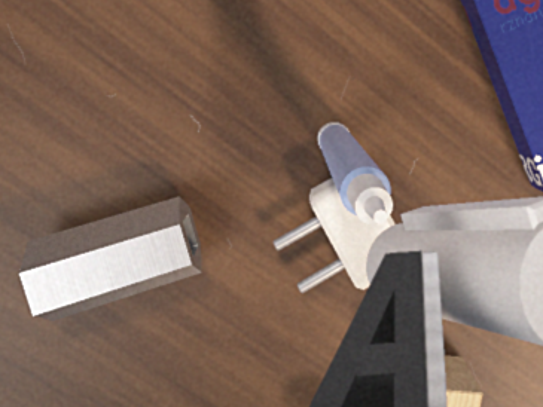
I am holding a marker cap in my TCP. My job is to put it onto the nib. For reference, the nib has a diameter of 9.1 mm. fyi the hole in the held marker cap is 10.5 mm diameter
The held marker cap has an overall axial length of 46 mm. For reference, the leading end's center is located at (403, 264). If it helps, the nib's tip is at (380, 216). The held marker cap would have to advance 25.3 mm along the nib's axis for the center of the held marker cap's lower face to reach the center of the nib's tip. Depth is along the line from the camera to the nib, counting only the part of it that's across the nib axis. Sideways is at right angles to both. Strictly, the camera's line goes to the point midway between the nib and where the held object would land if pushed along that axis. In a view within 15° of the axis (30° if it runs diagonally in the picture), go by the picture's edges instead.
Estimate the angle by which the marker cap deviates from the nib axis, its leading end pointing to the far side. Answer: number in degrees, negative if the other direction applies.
6
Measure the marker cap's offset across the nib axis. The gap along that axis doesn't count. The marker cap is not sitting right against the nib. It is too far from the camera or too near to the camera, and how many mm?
Too far from the camera, by 1.6 mm.
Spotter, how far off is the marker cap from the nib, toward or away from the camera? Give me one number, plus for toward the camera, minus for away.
-1.6 mm
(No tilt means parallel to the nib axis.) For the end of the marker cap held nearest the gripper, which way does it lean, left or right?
right
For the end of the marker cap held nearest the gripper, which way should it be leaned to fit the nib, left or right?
left
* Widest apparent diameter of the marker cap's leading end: 83 px
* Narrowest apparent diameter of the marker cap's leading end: 73 px
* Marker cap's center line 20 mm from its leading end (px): (458, 270)
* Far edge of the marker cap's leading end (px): (423, 297)
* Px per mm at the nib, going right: 5.0
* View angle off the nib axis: 16 deg
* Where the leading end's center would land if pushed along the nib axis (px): (381, 225)
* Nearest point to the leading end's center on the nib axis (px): (402, 254)
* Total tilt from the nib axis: 19 deg
